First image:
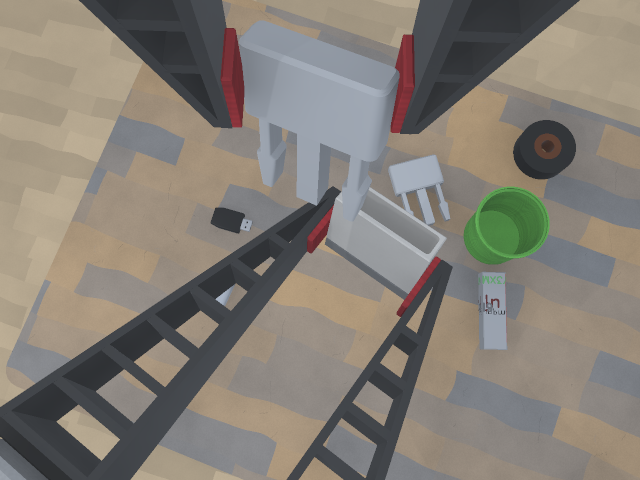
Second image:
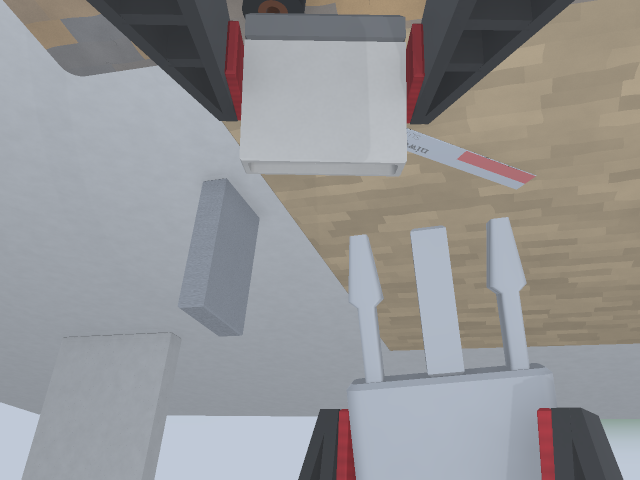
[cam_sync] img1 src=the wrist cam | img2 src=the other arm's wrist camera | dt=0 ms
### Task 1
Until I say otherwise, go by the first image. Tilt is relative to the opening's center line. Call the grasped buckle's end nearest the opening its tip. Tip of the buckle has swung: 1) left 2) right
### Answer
2
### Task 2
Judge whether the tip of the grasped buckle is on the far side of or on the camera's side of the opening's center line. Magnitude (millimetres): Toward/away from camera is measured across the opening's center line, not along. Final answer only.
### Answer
camera's side, 10 mm
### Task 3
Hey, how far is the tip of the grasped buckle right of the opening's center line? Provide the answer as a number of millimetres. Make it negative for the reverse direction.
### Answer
-24
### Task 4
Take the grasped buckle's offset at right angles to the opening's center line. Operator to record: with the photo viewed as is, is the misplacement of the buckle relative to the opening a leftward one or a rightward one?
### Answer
Leftward
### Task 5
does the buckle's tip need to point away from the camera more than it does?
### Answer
yes
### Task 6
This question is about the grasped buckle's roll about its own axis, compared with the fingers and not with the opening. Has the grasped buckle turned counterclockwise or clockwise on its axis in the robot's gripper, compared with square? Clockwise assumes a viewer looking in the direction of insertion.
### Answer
clockwise
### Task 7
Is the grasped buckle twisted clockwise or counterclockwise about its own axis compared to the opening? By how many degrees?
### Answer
counterclockwise, 9°
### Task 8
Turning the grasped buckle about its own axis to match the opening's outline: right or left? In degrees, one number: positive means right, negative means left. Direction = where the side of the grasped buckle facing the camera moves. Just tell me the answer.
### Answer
-9
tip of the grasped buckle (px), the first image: x=312, y=193
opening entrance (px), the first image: x=391, y=217
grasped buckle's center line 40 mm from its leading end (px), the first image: x=317, y=81
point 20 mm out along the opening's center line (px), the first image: x=405, y=183
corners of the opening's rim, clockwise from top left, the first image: x=355, y=181, x=441, y=238, x=428, y=255, x=342, y=197
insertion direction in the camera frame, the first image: [-0.10, 0.44, 0.89]
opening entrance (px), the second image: x=323, y=168
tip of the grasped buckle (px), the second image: x=427, y=229
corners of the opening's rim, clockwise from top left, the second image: x=247, y=162, x=399, y=164, x=394, y=175, x=251, y=172
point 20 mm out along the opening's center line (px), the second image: x=321, y=260
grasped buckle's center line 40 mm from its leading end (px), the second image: x=455, y=456
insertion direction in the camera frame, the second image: [0.02, -0.98, 0.18]
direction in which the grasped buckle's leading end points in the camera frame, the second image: [-0.10, -0.99, 0.11]
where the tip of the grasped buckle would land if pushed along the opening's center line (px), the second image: x=425, y=142
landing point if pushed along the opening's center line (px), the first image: x=307, y=221
